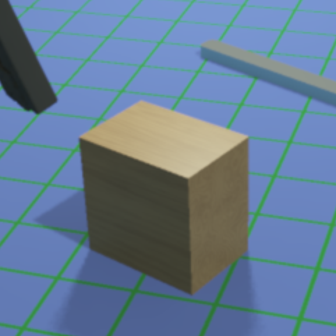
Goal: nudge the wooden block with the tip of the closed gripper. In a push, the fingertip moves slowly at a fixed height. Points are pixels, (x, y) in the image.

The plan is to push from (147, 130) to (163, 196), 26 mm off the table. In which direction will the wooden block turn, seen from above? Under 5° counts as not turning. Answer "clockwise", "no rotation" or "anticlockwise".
anticlockwise
